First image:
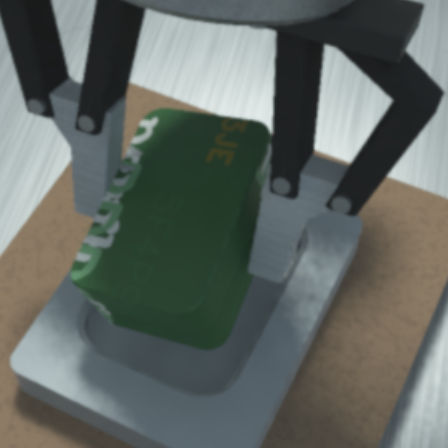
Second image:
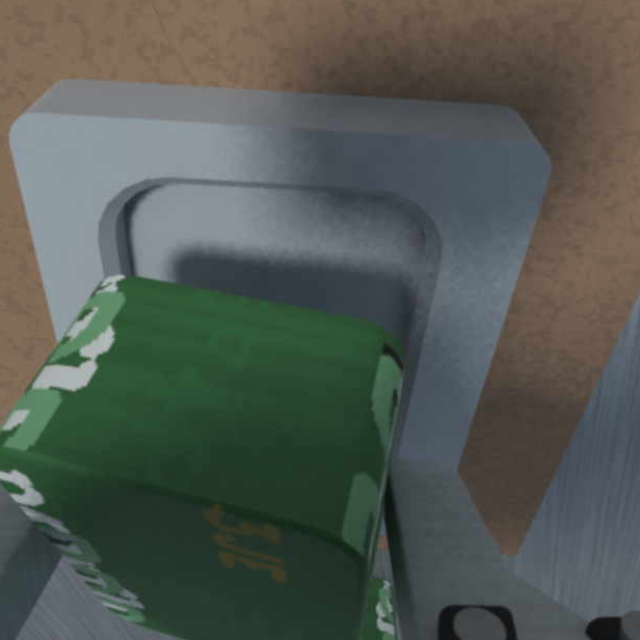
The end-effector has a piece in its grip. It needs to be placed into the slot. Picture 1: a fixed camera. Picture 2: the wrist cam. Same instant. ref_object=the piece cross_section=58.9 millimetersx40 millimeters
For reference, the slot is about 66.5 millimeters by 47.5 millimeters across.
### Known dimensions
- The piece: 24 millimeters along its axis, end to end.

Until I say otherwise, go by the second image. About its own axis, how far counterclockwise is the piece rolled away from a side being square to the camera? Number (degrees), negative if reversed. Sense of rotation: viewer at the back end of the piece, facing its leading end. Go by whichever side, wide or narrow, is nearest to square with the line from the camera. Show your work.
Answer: Across its leading end, its midline runs from [143, 395] to [388, 451]
Square to the camera, that would run from [140, 378] to [381, 466]
So it's rolled about 15° counterclockwise
So: 15
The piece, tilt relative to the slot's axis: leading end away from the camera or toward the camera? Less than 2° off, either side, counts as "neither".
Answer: Toward
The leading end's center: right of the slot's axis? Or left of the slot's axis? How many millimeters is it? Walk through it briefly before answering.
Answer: Leading end at [260, 422], slot at [267, 364]
Gap along the axis ≈ 14.1 mm
Pushed straight in, it lands at [267, 356]
Its miss has a component of 1.4 px left
Scale that way ≈ 5.85 px/mm
Offset = 1.4 / 5.85 = 0.2 mm
So: Left, 0.2 mm
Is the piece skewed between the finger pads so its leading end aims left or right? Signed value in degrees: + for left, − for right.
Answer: -14
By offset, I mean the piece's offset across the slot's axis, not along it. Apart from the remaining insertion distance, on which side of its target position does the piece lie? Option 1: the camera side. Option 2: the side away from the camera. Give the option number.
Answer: 1
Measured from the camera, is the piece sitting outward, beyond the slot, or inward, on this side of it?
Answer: Inward
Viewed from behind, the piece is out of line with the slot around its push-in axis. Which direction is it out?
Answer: Counterclockwise
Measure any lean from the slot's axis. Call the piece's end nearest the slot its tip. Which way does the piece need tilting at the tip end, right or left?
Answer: Left
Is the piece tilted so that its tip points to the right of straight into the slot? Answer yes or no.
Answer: yes
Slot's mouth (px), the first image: [195, 277]
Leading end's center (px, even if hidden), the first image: [197, 246]
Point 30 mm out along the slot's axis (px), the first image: [194, 219]
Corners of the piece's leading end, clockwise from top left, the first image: [176, 154], [293, 173], [221, 353], [101, 320]
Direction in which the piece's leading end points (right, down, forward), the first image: [0.33, 0.46, 0.83]
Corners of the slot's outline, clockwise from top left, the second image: [103, 186], [439, 205], [380, 487], [147, 476]
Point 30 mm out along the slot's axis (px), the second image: [252, 528]
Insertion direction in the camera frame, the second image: [0.01, -0.57, 0.82]
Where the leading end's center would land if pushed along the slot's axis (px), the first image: [197, 272]
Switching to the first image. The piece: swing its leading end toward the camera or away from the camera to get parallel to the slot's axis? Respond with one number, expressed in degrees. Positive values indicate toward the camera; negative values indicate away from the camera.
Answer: 3
